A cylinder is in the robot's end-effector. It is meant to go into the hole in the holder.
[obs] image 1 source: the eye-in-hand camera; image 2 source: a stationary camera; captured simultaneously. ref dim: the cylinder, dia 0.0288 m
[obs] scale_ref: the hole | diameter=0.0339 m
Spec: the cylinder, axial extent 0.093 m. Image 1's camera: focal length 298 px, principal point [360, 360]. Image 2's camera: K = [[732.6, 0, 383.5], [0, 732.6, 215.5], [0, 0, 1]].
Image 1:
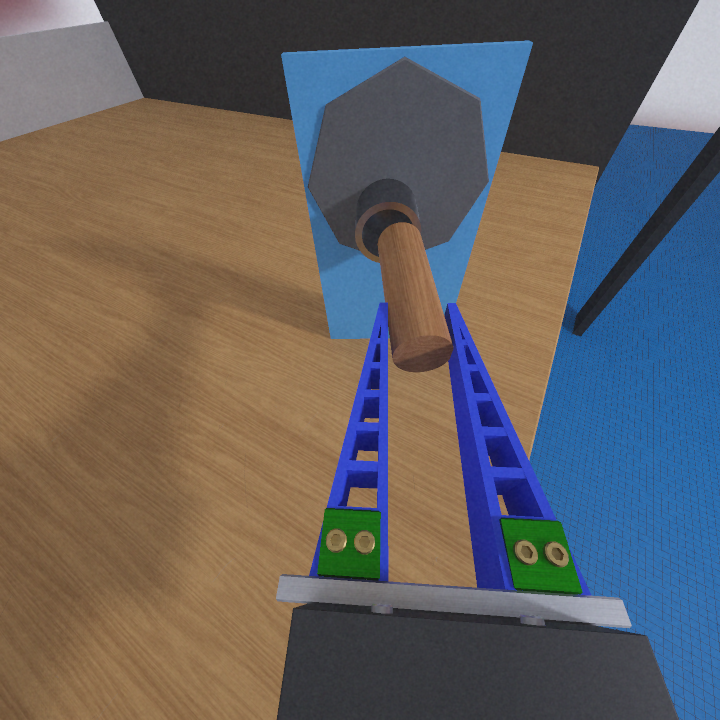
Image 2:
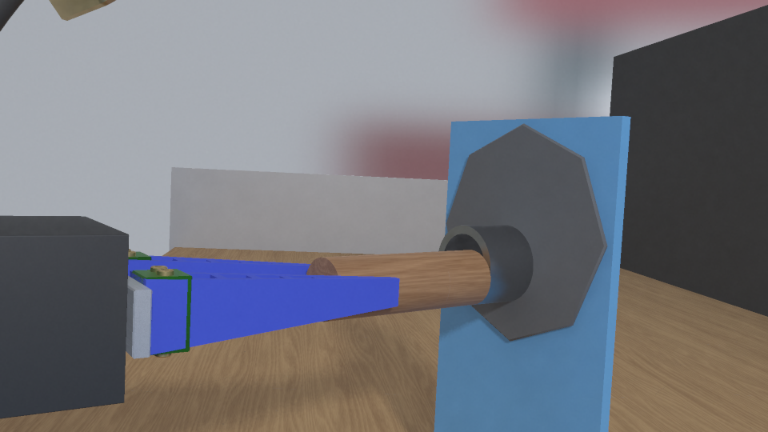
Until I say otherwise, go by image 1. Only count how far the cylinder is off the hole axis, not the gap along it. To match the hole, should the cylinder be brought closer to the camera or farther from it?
Closer
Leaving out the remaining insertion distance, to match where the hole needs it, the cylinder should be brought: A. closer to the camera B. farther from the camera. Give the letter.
A
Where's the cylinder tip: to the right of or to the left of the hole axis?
Right
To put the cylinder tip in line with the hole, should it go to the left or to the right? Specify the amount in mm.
Left, 7 mm
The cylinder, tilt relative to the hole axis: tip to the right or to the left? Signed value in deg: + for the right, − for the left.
-3.2
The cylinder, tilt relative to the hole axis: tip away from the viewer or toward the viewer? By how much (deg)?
Toward, 0.6°
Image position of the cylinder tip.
[399, 243]
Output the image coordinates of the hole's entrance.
[387, 235]
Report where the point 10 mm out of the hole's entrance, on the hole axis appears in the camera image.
[388, 244]
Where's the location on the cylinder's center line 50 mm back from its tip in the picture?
[409, 293]
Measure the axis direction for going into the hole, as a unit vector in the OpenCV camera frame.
[0.02, -0.80, 0.60]
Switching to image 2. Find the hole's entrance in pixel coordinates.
[462, 265]
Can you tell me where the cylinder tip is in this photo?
[470, 277]
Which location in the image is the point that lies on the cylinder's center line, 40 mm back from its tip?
[412, 282]
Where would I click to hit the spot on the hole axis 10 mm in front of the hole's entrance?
[448, 266]
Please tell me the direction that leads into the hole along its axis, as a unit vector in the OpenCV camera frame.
[0.82, 0.00, 0.58]
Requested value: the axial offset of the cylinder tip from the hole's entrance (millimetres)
1 mm
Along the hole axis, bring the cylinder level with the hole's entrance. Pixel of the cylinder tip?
[471, 277]
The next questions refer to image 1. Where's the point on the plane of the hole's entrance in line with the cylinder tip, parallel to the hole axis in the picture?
[399, 242]
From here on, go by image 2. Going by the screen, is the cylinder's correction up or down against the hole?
The correction is up on the screen.
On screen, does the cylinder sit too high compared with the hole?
No
